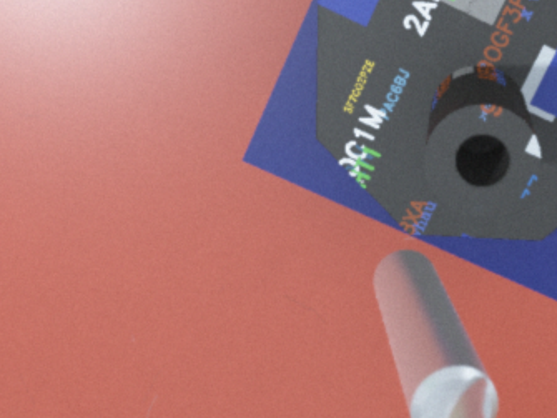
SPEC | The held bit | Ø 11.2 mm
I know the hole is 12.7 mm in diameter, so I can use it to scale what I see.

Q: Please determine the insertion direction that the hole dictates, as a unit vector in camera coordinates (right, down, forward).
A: [-0.02, -0.27, 0.96]

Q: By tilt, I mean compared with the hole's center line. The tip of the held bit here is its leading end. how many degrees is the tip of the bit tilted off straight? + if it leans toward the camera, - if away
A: -5°

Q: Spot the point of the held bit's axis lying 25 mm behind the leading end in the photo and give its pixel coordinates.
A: [424, 328]

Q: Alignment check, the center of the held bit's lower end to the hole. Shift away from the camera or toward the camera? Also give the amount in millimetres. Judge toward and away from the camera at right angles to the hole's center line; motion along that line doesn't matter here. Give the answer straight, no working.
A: 5.9 mm toward

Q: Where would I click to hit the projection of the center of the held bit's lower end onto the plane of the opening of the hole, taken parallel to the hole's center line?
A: [417, 183]

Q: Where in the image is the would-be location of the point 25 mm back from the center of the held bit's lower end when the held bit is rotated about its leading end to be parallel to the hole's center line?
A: [395, 342]

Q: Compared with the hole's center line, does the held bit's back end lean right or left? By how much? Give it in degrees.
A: 10 degrees right

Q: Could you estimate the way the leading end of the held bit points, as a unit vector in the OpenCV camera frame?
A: [-0.20, -0.19, 0.96]

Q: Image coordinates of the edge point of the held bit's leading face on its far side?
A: [404, 301]

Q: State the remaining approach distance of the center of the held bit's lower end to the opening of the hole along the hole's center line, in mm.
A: 55.8 mm

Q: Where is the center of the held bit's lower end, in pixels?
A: [404, 277]

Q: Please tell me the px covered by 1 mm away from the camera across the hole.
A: 4.1

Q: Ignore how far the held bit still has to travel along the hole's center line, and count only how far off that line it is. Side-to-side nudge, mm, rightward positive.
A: 14.9 mm

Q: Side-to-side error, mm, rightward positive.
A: -14.9 mm

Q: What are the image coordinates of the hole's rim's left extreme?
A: [455, 160]

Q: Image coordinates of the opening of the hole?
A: [482, 161]
